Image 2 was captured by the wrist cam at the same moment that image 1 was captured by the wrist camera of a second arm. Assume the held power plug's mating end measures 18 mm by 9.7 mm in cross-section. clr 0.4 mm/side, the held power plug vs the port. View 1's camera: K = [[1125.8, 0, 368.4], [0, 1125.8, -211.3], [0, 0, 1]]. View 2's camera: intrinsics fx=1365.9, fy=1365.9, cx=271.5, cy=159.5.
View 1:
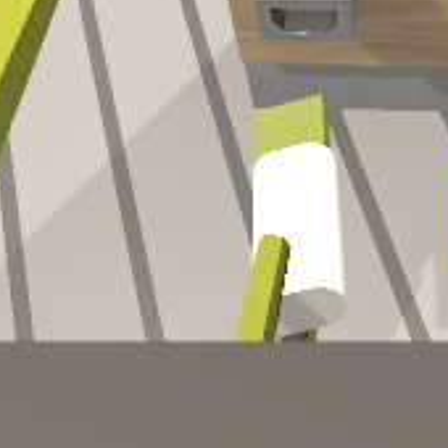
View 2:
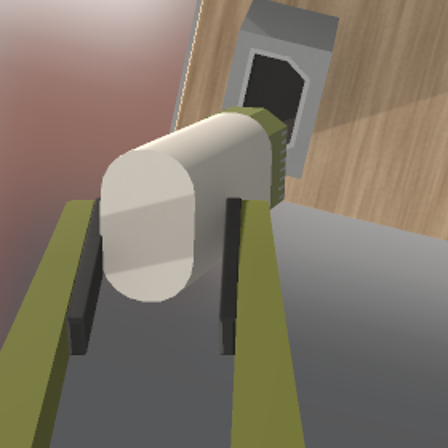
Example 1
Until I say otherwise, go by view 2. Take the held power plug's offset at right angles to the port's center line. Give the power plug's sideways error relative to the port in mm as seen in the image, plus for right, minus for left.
+0.8 mm
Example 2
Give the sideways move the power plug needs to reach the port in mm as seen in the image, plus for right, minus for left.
-0.8 mm
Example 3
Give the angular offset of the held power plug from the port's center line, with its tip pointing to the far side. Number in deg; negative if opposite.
8
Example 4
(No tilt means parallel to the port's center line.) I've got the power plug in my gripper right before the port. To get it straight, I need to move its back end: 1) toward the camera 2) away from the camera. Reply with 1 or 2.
2
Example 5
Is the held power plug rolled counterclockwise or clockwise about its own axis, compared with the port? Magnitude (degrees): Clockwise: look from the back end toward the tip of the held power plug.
counterclockwise, 12°
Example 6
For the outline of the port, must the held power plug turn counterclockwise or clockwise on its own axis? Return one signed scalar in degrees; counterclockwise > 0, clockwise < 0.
-12
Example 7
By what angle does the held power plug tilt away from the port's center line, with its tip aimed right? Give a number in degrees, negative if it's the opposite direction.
12
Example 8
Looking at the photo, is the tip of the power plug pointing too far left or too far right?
It's pointing too far right.
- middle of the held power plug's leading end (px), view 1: [293, 115]
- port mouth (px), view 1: [305, 20]
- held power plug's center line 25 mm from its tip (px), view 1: [295, 193]
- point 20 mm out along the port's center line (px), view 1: [297, 82]
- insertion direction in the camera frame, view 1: [0.06, -0.65, 0.75]
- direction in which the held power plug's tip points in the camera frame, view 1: [-0.08, -0.49, 0.87]
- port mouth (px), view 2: [270, 105]
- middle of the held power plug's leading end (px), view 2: [258, 160]
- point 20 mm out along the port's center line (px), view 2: [259, 140]
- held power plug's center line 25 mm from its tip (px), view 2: [216, 185]
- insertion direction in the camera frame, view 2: [0.09, -0.34, 0.93]
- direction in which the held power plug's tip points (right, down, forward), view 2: [0.25, -0.15, 0.96]
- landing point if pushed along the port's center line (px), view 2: [274, 107]
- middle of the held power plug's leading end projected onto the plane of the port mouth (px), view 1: [305, 22]
